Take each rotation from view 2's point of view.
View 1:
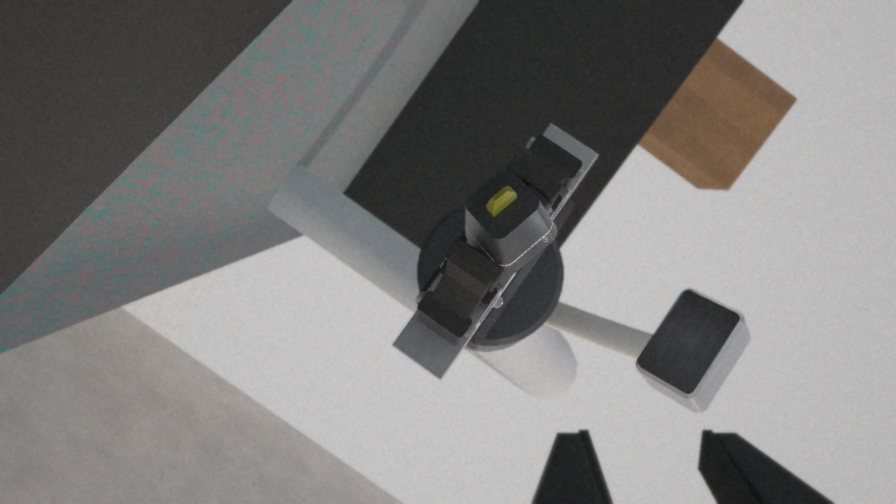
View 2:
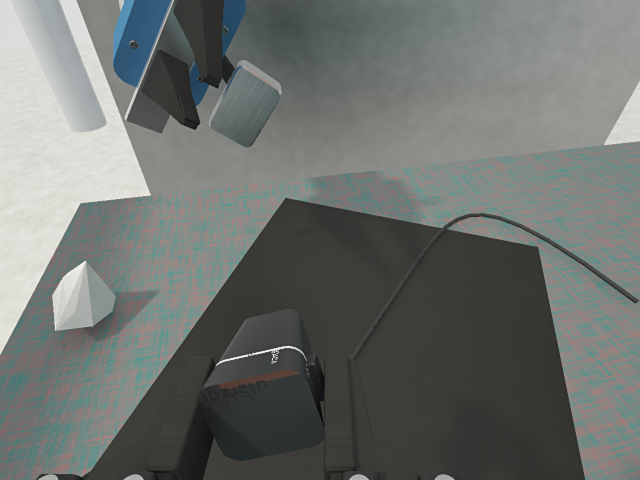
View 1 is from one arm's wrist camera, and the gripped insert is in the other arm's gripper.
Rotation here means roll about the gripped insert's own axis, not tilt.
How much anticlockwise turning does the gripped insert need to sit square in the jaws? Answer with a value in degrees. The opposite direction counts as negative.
-15
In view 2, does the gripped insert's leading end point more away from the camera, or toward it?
away
